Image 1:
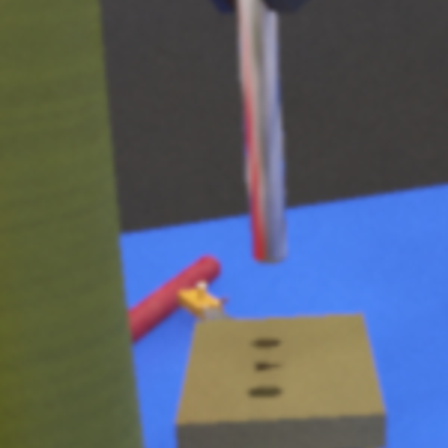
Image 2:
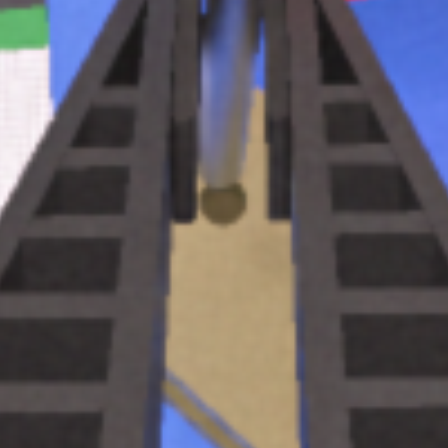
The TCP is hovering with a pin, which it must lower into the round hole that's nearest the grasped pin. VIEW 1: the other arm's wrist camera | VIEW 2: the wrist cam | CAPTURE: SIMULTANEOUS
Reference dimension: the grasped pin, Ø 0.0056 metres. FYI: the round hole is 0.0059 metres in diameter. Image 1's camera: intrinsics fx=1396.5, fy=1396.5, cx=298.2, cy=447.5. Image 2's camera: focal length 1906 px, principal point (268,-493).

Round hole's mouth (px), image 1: (264,392)
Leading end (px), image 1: (269,262)
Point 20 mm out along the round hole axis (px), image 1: (257,268)
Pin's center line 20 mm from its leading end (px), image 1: (262,130)
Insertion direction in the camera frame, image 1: [0.05, 0.94, 0.35]
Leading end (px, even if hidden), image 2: (219,164)
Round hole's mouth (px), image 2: (223,201)
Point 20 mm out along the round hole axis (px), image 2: (220,144)
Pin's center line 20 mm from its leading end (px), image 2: (224,105)
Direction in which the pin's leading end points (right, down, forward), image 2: [-0.05, 0.58, 0.81]
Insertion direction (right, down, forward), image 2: [0.00, 0.61, 0.79]
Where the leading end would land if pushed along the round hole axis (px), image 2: (222,222)
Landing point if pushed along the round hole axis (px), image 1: (276,388)

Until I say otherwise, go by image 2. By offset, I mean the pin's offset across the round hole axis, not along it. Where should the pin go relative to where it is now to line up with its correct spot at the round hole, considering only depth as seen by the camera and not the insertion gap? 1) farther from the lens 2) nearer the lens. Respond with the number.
1

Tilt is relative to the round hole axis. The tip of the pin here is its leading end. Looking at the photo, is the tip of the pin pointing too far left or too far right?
It's pointing too far left.

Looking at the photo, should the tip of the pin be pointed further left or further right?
It should be pointed further right.

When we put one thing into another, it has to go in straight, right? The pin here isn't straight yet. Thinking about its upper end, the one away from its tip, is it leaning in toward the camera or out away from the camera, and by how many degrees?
In toward the camera, 2 degrees.

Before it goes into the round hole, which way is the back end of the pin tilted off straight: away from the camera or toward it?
The back end is tilted 2° toward the camera.

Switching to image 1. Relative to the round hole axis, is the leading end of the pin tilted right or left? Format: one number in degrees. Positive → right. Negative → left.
0

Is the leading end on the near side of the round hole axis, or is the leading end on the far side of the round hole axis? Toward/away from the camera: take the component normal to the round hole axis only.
Far side

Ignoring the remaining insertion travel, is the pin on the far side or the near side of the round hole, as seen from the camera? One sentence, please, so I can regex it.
It is on the far side.
